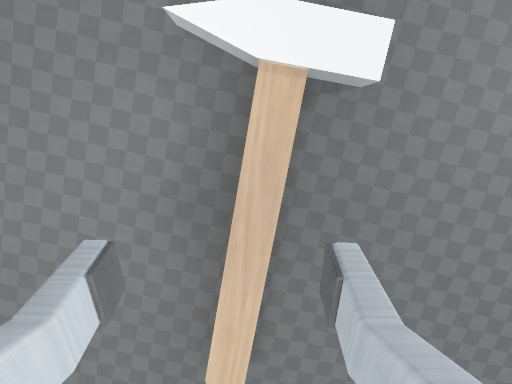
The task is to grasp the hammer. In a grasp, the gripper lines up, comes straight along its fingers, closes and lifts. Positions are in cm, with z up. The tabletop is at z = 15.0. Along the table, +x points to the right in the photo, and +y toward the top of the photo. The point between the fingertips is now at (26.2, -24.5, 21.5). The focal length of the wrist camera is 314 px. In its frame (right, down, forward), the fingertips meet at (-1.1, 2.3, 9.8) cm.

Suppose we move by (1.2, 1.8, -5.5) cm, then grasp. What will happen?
It's held firmly, and lifts cleanly.

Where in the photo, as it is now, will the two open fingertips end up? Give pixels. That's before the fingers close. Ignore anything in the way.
(192, 177) and (326, 179)

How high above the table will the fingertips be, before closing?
1.1 cm

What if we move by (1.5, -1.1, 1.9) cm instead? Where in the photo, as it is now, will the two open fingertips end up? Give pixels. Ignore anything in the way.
(151, 334) and (390, 336)

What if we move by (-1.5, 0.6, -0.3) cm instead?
(76, 244) and (274, 246)
